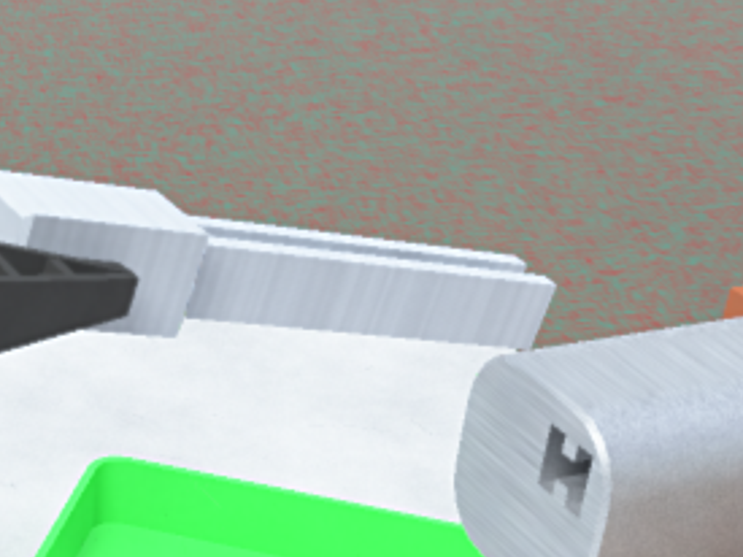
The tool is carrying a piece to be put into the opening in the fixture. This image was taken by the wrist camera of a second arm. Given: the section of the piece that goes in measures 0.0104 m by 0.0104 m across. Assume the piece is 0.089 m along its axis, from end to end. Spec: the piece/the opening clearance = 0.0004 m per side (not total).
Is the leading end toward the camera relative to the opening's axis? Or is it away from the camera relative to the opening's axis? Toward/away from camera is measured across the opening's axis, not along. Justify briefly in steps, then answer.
Leading end at (521,302), opening at (564,470)
Gap along the axis ≈ 13.6 mm
Pushed straight in, it lands at (596,291)
Its miss has a component of 58.3 px toward the camera
Scale that way ≈ 3.99 px/mm
Offset = 58.3 / 3.99 = 14.6 mm
Answer: toward

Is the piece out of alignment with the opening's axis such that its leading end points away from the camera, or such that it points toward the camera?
away

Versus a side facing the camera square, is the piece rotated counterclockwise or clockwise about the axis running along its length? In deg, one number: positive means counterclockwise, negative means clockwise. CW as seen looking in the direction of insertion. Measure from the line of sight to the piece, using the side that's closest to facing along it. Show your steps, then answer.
Across its leading end, its midline runs from (508,334) to (535,270)
Square to the camera, that would run from (516,338) to (526,267)
So it's rolled about 20° clockwise
Answer: -20

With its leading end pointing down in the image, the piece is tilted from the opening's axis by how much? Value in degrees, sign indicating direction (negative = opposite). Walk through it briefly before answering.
Leading end at (521,302)
50 mm back along its center line: (245,272)
If it were straight, that would be at (221,346)
The difference has a component of 65.9 px up in the image
At about 7.36 px/mm, that's 65.9 / 7.36 = 9.0 mm
Its back end leans asin(9.0 / 50) = 10° that way, so its leading end points down in the image
Answer: +10

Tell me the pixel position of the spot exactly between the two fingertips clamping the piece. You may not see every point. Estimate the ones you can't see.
(90,257)

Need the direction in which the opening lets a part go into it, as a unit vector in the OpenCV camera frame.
[0.91, -0.17, 0.37]
